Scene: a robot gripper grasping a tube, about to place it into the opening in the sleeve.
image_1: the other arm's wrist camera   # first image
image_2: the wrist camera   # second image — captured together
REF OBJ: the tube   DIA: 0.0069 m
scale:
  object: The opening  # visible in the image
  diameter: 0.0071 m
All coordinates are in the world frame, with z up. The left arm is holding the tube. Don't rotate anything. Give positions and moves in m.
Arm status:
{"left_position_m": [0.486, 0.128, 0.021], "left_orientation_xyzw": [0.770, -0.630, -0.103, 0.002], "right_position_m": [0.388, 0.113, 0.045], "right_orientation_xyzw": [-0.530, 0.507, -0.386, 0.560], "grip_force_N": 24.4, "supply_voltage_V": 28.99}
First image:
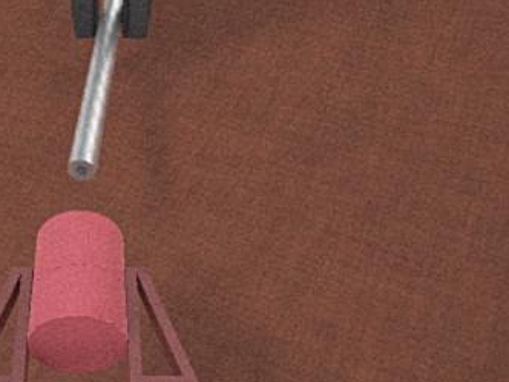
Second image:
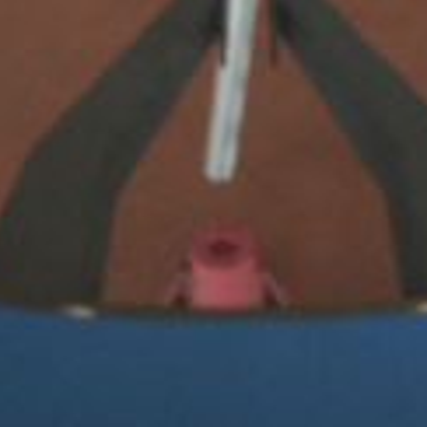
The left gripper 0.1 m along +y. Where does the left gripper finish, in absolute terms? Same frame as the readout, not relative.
[0.486, 0.228, 0.021]
